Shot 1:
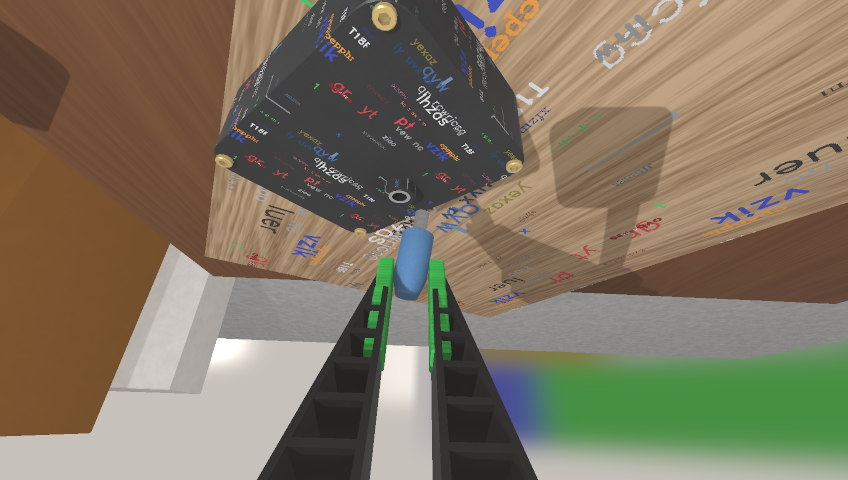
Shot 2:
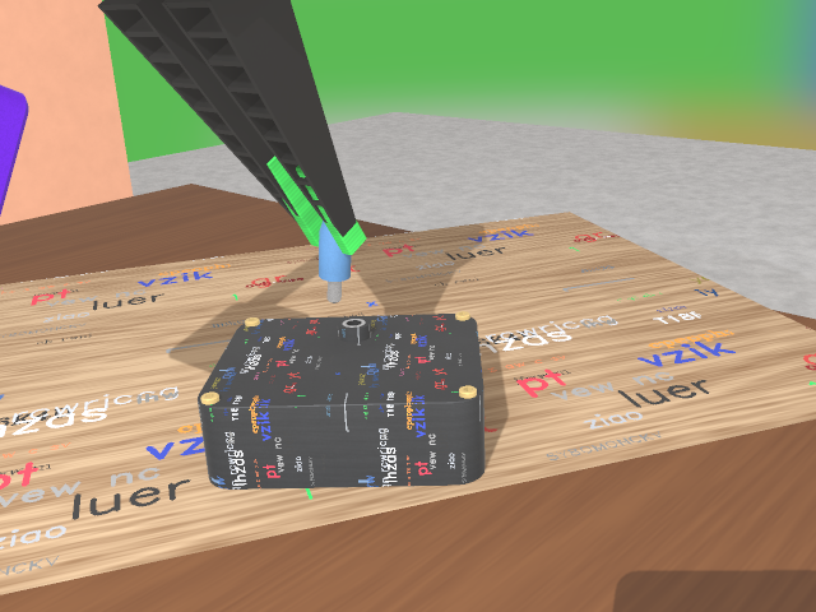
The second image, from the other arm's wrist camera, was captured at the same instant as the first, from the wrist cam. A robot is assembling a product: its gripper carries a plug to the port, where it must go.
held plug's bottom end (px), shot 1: (422, 211)
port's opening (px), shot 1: (399, 197)
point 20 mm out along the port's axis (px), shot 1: (396, 240)
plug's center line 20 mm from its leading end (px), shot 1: (414, 256)
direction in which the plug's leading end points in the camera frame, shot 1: [0.16, -0.87, 0.47]
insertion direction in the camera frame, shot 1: [0.03, -0.88, 0.47]
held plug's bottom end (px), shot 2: (334, 301)
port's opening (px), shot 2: (354, 323)
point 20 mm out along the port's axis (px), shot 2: (350, 274)
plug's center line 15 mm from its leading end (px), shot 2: (334, 265)
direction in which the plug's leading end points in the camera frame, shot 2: [-0.05, 0.90, 0.44]
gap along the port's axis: 7 mm
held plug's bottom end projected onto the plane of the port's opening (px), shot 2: (335, 318)
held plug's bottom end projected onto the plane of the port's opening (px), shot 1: (423, 197)

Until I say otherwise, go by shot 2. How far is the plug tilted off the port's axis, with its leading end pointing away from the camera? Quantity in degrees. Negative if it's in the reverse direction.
5.8

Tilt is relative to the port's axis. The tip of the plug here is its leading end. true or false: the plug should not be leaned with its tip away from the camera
true

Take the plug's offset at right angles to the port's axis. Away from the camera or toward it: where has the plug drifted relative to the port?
Away from it

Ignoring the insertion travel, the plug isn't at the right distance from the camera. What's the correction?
Bring it closer to the camera.

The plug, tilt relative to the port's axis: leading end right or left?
left

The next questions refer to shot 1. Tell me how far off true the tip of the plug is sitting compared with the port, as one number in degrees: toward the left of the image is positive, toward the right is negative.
-7.7°

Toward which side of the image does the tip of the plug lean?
Right

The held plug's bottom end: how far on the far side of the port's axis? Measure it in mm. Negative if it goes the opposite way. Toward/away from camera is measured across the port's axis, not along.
-1
